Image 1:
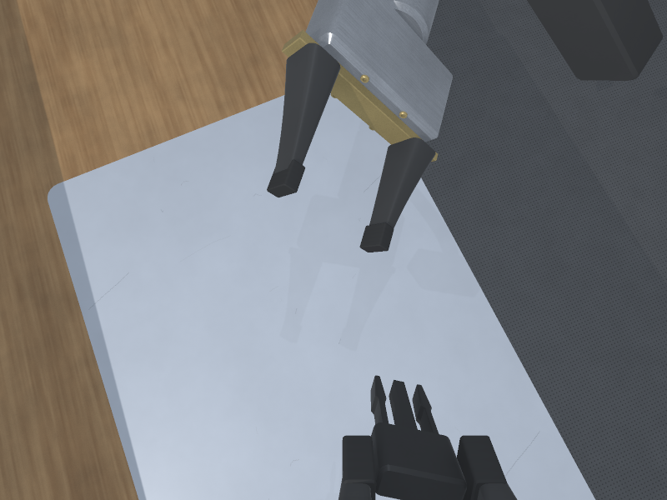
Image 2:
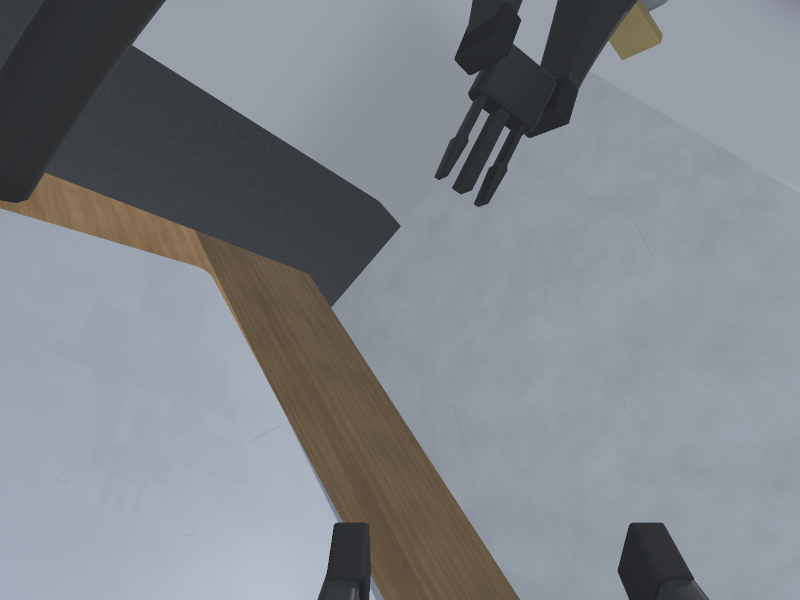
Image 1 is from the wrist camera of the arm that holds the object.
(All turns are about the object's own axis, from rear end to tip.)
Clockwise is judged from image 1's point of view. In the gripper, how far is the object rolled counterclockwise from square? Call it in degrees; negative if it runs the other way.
-13.4
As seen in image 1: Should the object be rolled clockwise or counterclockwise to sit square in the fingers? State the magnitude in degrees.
13.4° counterclockwise
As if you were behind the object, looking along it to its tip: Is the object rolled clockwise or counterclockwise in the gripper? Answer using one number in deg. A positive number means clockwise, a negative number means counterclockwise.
13.4
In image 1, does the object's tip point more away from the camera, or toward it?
Away
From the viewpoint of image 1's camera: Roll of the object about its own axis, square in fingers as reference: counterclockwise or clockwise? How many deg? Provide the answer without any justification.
13.4° clockwise
